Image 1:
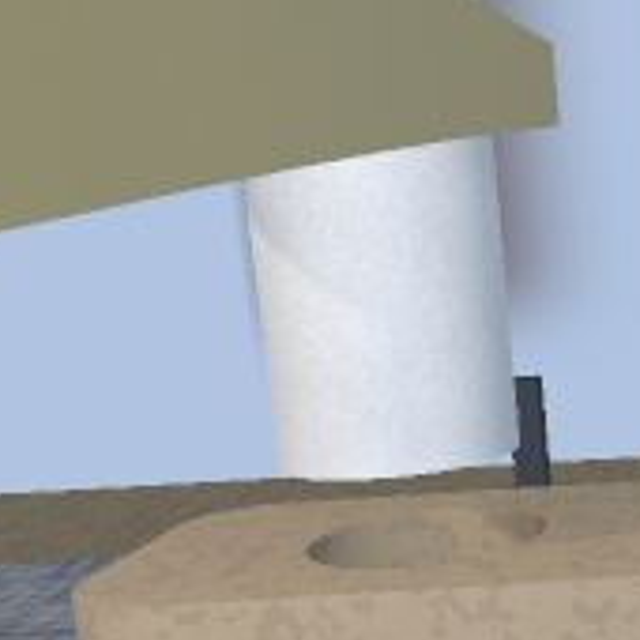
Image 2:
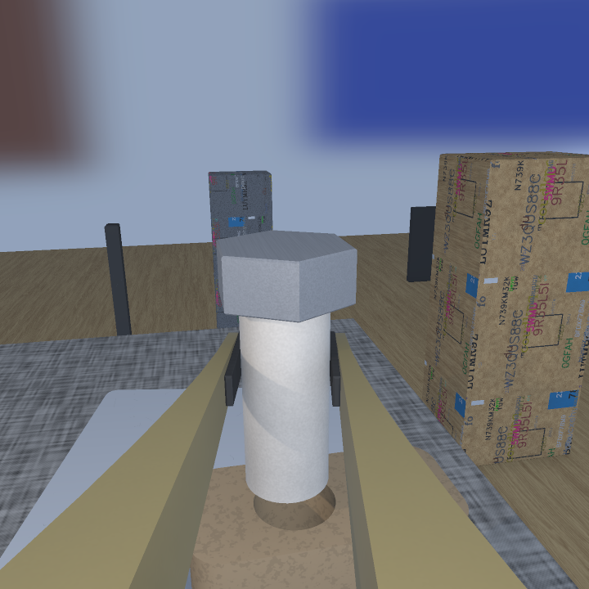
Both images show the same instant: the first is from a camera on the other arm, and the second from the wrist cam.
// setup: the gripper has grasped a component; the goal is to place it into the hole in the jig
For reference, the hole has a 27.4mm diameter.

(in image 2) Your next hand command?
Move the component 2.4 mm to the right. Then push it straight in.
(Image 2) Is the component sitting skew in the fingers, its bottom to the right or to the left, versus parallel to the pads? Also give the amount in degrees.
0°
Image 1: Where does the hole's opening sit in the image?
(428,535)
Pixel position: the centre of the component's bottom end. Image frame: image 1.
(402,454)
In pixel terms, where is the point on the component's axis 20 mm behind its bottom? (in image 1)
(383,282)
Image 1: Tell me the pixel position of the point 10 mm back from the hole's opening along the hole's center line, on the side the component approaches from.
(420,452)
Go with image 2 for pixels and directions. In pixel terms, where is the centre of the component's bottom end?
(287,475)
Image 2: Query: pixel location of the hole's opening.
(294,500)
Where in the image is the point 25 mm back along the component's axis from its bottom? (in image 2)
(286,407)
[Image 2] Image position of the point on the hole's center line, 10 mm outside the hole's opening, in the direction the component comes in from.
(294,475)
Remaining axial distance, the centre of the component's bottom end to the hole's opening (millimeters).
9.7 mm
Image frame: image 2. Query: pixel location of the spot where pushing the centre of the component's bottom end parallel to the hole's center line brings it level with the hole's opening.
(287,500)
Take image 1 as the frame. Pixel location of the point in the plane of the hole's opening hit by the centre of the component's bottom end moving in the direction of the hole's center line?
(411,535)
